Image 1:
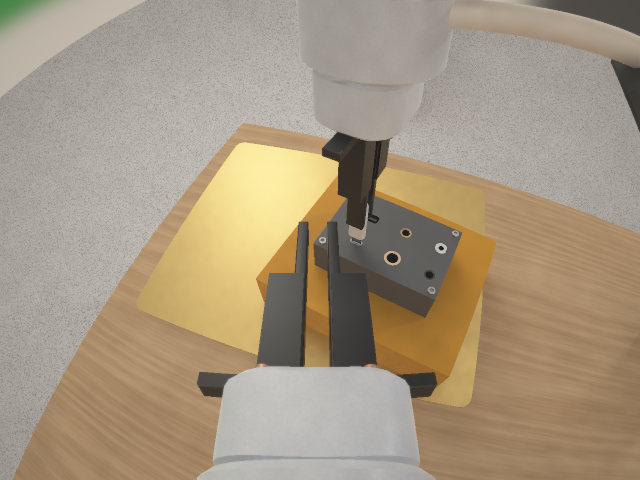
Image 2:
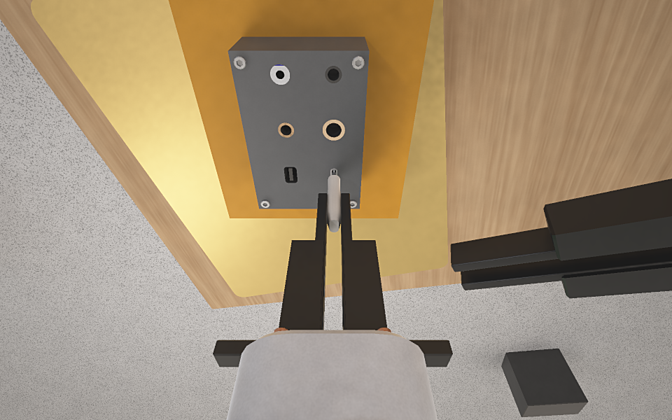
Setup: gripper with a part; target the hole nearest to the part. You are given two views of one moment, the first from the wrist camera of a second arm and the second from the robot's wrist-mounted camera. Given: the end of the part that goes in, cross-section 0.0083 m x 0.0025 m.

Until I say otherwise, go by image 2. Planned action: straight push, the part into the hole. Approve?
Yes. It's lined up and straight, so push it straight in.

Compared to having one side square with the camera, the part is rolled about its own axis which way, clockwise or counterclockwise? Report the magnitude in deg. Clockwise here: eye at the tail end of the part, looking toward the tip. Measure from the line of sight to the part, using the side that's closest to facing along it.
0 degrees
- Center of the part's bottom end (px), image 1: x=356, y=240
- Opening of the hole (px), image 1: x=356, y=241
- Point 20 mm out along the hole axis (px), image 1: x=357, y=226
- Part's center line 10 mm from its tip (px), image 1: x=357, y=232
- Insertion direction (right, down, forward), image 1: [0.02, 0.59, 0.80]
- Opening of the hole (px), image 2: x=333, y=175
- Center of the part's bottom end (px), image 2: x=334, y=177
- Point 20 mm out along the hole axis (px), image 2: x=333, y=193
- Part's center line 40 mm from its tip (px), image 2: x=334, y=216
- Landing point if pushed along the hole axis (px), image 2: x=334, y=175
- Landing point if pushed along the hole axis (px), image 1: x=356, y=241
